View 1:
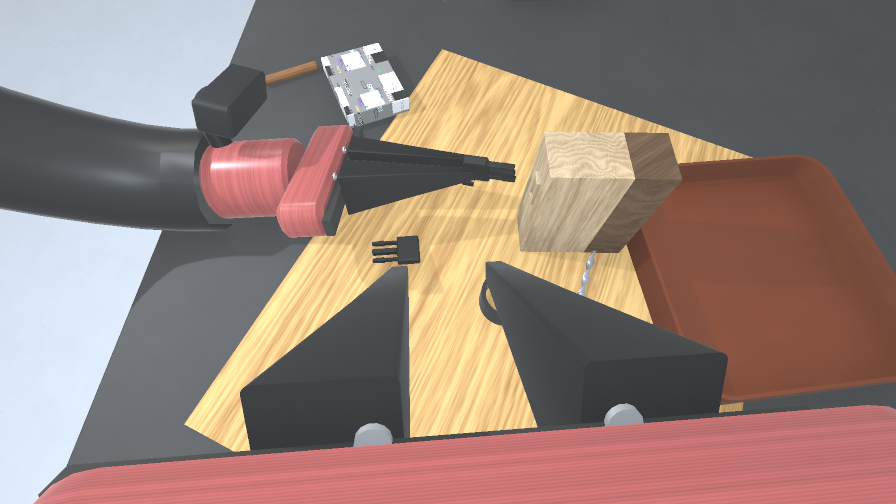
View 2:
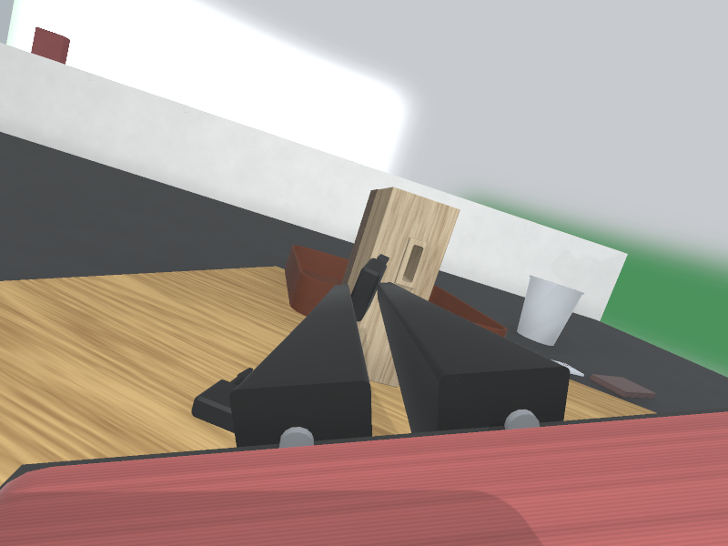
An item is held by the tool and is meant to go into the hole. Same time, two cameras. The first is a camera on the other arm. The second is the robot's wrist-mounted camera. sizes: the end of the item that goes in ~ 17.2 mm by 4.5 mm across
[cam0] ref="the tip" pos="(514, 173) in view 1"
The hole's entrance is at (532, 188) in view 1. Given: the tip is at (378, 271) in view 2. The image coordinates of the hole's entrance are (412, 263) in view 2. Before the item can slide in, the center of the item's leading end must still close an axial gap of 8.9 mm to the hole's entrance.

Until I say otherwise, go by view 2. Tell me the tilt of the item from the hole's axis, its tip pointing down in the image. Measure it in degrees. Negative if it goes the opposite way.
-5
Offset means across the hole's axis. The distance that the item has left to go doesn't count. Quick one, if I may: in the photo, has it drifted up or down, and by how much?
Down, 1.4 mm
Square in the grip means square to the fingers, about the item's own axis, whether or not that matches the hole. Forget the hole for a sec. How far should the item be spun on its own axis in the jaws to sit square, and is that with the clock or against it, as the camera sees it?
23 degrees against the clock
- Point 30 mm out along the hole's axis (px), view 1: (486, 187)
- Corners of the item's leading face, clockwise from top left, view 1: (515, 164), (516, 177), (514, 182), (513, 169)
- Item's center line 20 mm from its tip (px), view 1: (486, 169)
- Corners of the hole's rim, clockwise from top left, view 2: (413, 244), (424, 247), (411, 283), (401, 280)
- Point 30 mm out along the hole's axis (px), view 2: (430, 275)
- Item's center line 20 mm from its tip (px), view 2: (369, 284)
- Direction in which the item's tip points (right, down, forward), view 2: [0.22, -0.27, 0.94]
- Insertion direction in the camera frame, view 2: [-0.12, -0.18, 0.98]
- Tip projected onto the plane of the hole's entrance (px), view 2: (375, 267)
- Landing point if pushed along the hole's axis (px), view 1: (527, 173)
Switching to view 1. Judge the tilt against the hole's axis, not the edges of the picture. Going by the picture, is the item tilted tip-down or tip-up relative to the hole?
tip-down
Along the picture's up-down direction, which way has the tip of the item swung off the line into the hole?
Downward
